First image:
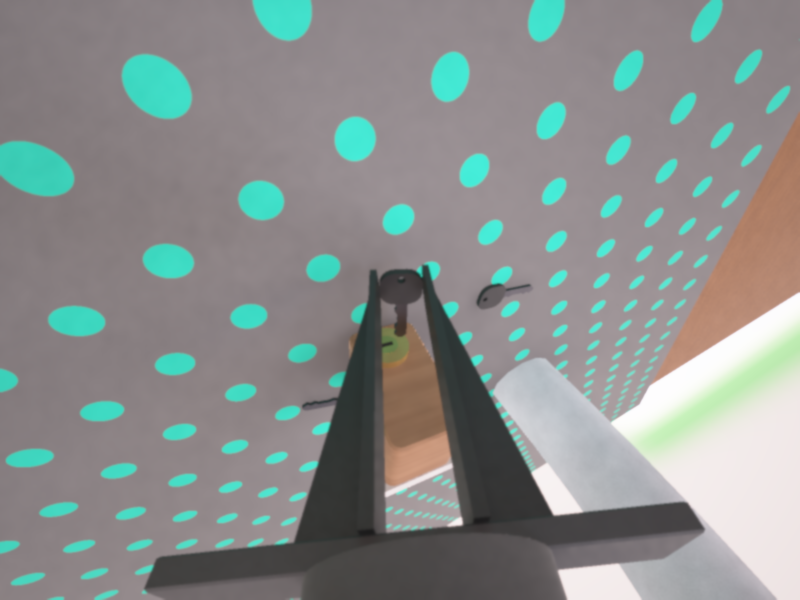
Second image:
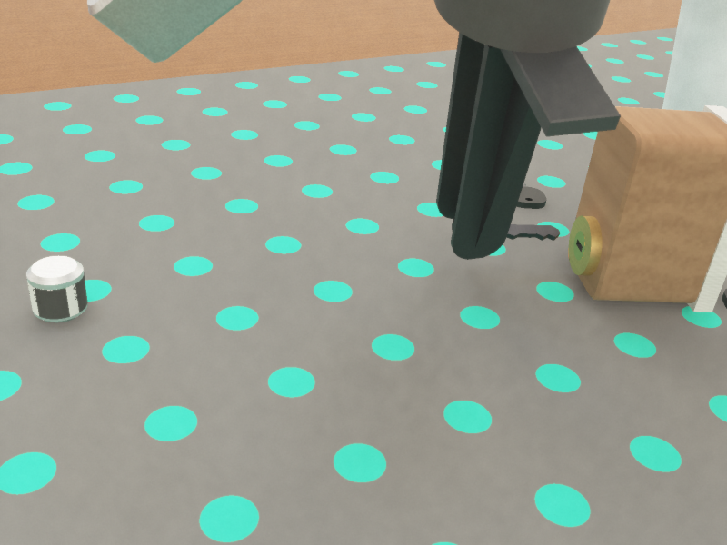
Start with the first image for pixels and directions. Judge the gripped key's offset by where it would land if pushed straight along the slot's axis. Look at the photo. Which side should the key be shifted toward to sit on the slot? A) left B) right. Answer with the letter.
A
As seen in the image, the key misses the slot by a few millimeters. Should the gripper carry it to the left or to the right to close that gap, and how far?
To the left, 7 mm
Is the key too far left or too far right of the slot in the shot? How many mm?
Right, 7 mm
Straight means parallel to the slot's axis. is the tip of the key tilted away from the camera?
yes
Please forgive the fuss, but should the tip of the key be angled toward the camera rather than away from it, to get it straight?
Yes
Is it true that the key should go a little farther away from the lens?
No
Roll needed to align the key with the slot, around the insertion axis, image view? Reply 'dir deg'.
ccw 19.0
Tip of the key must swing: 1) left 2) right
1
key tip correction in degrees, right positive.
-4.3
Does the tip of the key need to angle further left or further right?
Further left
